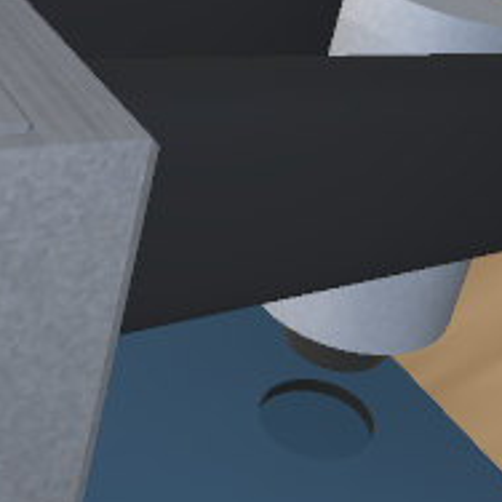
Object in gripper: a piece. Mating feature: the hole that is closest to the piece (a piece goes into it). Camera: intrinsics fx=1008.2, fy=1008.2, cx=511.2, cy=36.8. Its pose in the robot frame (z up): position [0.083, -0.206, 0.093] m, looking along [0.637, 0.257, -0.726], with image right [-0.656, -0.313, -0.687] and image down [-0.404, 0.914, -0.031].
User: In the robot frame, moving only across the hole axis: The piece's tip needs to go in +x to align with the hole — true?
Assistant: No
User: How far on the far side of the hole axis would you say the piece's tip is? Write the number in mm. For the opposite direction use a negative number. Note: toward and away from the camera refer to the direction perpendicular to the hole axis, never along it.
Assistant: 2.2
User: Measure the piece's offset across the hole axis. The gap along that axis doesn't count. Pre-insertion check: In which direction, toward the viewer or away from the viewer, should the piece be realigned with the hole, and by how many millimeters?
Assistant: Toward the viewer, 2.2 mm
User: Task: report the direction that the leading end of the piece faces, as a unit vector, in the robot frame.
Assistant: [0.00, 1.00, 0.00]
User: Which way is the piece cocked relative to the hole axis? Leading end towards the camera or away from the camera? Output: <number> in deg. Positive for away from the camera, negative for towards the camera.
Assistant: 0
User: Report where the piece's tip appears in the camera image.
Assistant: (336, 337)
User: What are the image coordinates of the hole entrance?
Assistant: (317, 417)
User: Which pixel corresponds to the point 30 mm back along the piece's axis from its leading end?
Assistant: (421, 75)
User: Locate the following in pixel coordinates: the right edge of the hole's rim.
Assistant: (373, 433)
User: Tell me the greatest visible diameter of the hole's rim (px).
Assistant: 117 px
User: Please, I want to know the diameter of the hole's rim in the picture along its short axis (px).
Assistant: 77 px
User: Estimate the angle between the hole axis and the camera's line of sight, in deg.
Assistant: 52°
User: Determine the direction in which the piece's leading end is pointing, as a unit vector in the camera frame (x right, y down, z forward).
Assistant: [-0.32, 0.91, 0.26]
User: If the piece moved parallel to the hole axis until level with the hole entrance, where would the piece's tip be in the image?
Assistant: (315, 402)
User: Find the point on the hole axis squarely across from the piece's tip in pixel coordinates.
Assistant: (338, 351)
